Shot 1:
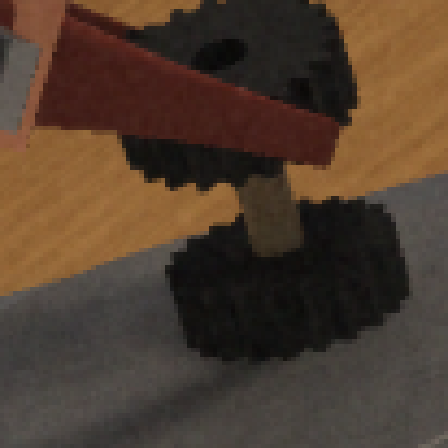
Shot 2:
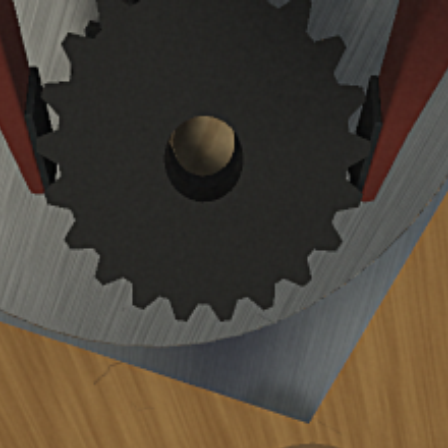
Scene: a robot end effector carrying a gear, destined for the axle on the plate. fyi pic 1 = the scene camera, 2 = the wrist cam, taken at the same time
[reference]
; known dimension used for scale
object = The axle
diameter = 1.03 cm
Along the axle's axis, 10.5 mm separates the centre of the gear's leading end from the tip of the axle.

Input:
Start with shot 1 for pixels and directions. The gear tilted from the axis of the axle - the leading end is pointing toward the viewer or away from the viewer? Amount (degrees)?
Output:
11° away

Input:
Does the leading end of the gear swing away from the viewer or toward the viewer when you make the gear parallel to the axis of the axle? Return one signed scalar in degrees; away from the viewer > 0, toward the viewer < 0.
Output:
-11

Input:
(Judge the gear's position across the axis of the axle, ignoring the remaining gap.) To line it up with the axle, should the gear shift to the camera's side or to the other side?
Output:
the other side

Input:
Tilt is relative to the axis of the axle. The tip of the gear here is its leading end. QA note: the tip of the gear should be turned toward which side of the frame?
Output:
Left

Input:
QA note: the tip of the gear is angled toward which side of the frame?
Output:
Right
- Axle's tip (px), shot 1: (259, 173)
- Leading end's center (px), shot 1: (242, 123)
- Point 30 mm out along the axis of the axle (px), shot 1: (214, 15)
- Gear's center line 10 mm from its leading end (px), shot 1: (225, 75)
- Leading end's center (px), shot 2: (203, 150)
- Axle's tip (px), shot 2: (204, 143)
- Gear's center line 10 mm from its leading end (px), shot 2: (203, 157)
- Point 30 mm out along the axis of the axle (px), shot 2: (234, 195)
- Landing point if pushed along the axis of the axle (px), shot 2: (195, 134)
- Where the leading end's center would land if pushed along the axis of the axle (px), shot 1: (257, 177)

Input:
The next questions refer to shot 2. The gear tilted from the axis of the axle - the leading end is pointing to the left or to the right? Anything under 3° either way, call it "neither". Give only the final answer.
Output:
Right

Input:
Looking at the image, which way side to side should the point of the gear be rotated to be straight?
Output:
Left
